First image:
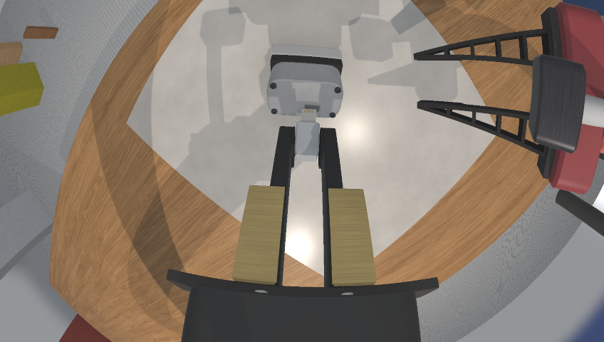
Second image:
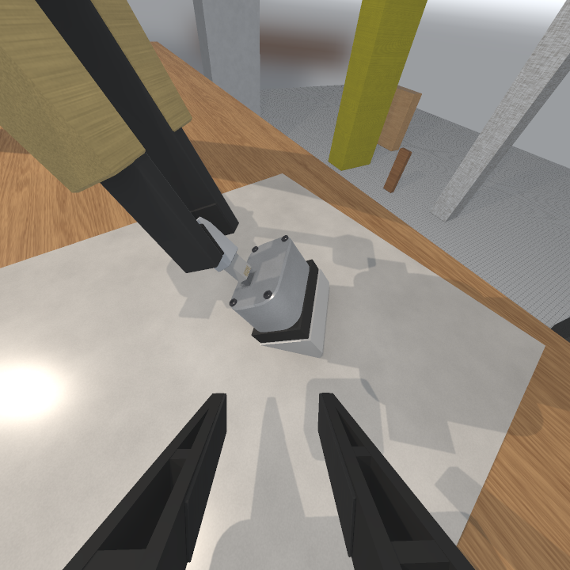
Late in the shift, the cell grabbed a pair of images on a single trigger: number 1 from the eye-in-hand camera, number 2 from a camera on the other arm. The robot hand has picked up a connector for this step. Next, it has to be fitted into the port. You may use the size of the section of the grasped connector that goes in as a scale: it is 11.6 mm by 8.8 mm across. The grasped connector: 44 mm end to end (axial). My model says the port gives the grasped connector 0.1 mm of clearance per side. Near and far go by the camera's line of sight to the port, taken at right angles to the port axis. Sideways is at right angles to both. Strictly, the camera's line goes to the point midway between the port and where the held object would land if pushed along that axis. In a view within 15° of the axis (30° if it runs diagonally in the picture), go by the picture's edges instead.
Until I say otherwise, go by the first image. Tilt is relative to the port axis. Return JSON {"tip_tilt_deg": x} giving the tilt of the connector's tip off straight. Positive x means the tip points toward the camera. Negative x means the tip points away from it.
{"tip_tilt_deg": 8.5}
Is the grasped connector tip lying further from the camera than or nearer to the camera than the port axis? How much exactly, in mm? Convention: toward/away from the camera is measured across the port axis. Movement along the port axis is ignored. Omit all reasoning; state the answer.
Further, 1.1 mm
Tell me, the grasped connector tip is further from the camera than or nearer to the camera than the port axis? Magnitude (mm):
Further, 1.1 mm
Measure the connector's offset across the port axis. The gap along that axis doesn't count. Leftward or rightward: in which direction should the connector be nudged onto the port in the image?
Rightward
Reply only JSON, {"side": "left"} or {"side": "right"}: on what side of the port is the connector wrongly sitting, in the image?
{"side": "left"}
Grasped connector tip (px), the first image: (308, 111)
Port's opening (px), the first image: (312, 108)
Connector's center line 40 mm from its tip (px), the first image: (306, 154)
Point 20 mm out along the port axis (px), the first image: (312, 125)
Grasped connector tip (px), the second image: (246, 274)
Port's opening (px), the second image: (248, 279)
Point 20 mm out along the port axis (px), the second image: (228, 258)
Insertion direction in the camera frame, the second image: [0.51, 0.62, 0.60]
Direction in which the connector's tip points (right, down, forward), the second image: [0.63, 0.60, 0.50]
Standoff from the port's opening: 2.4 mm
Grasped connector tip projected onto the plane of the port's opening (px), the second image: (248, 277)
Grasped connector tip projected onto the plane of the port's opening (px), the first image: (308, 109)
